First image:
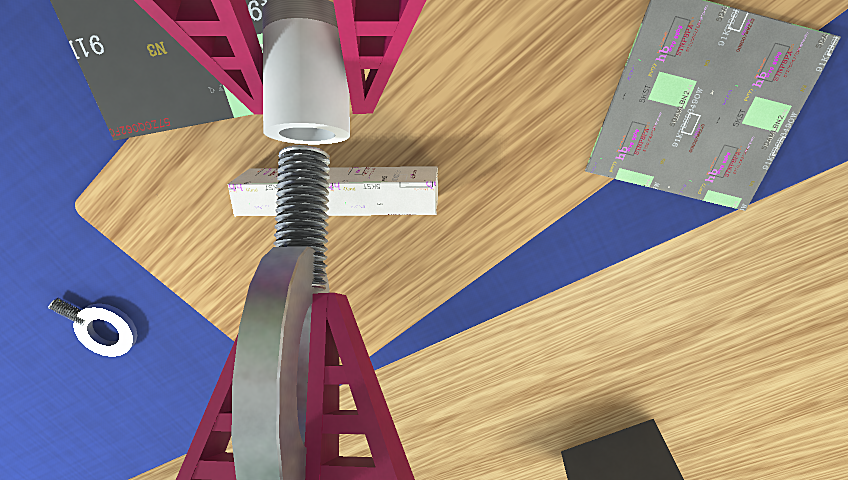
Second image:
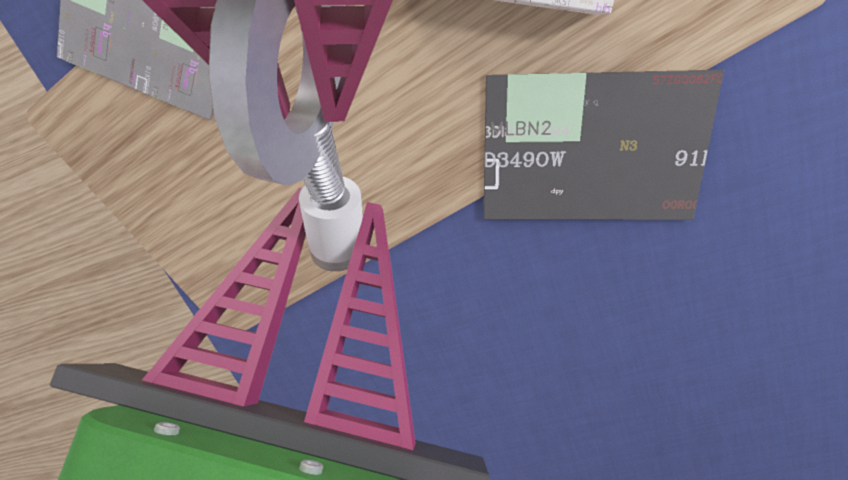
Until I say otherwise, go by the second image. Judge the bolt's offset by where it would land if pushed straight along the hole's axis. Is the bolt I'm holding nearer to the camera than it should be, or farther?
It's nearer than it should be.
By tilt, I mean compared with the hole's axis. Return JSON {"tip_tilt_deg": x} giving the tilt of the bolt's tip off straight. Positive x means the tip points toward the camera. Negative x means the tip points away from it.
{"tip_tilt_deg": -10}
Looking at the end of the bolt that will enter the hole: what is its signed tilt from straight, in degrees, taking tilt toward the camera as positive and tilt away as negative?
-10°
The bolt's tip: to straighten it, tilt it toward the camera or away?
Toward, by 10°.
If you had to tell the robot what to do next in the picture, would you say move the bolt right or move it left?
I'd say move it right.
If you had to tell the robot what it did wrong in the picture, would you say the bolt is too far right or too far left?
I'd say it's too far left.
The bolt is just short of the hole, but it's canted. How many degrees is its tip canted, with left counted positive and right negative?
-4°
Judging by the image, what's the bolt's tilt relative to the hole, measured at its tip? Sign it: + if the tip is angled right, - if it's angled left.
4°
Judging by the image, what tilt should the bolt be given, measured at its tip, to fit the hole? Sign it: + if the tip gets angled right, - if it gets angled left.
-4°
